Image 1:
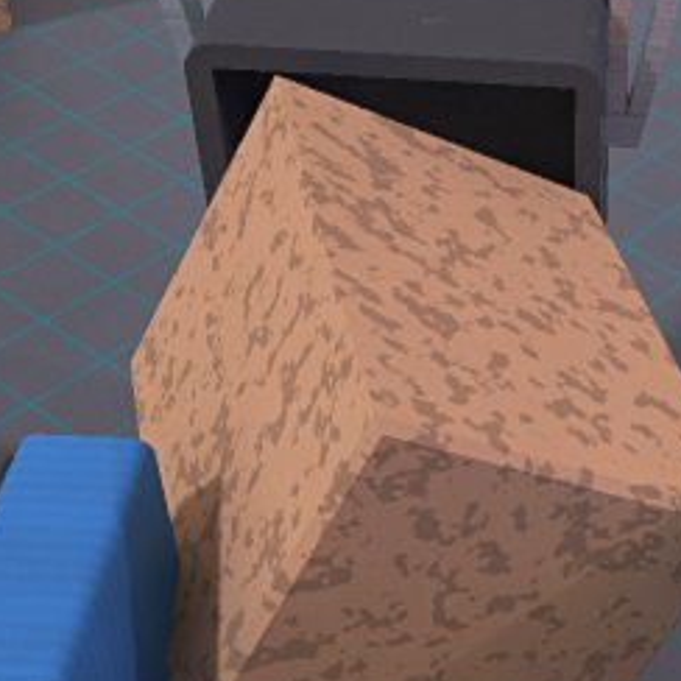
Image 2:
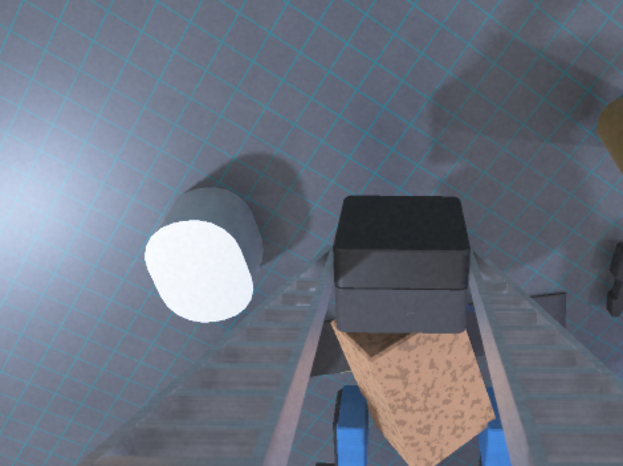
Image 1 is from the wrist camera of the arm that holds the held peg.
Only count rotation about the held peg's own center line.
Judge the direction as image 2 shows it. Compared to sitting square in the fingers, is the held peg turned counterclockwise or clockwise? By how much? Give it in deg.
Counterclockwise, 30°
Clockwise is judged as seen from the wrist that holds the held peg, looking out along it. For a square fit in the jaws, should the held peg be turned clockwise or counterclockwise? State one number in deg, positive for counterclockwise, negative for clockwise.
30
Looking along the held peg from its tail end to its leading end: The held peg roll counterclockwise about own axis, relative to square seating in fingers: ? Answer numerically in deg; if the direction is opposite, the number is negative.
-30
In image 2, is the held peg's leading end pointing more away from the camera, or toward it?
Toward
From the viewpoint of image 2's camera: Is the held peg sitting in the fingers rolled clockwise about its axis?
No
